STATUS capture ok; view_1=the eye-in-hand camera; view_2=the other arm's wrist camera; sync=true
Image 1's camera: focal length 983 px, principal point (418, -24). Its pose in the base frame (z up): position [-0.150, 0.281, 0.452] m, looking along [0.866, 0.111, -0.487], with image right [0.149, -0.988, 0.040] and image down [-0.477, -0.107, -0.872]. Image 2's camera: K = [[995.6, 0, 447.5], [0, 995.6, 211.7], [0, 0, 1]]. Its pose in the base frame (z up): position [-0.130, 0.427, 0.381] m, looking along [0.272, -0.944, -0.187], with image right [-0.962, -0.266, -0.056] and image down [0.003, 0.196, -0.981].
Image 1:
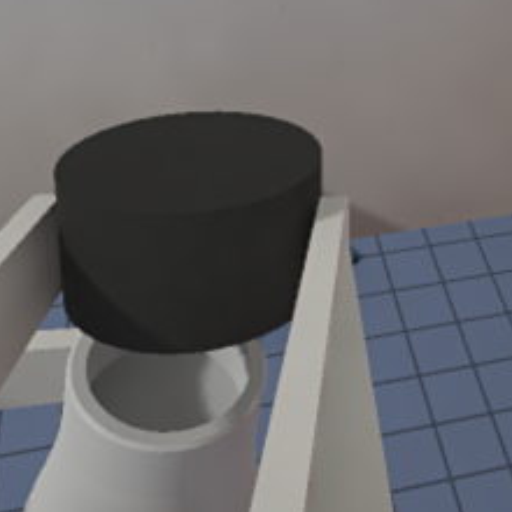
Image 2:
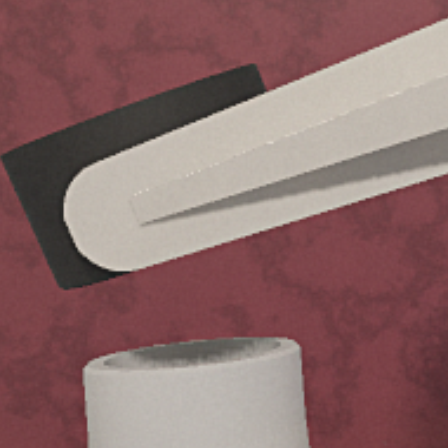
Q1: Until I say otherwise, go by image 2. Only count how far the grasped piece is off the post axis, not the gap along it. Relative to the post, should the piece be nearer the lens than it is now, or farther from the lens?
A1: Nearer
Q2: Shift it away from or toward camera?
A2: Toward
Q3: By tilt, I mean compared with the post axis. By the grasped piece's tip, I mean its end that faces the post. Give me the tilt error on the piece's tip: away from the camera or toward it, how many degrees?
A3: Away from the camera, 5°
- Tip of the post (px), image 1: (169, 362)
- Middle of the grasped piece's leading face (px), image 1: (197, 281)
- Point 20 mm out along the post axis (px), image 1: (186, 249)
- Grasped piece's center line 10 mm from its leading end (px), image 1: (194, 209)
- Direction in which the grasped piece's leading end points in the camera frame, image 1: [-0.01, 0.98, 0.21]
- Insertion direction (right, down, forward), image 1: [-0.21, 0.87, 0.44]
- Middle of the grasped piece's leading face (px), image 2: (186, 236)
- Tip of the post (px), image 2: (194, 352)
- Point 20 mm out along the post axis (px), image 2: (181, 191)
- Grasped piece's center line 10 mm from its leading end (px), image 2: (154, 162)
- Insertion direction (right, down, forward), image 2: [0.07, 1.00, 0.01]
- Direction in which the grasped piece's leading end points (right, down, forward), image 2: [0.34, 0.92, 0.17]
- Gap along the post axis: 14.3 mm
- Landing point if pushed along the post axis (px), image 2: (194, 350)
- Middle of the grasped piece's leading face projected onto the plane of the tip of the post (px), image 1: (184, 360)
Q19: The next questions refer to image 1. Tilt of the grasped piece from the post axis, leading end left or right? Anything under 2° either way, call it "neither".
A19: Right
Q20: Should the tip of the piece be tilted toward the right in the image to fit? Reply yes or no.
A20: no
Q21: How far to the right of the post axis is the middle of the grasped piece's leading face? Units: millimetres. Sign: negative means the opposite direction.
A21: 1.9
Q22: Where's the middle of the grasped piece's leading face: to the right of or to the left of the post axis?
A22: Right
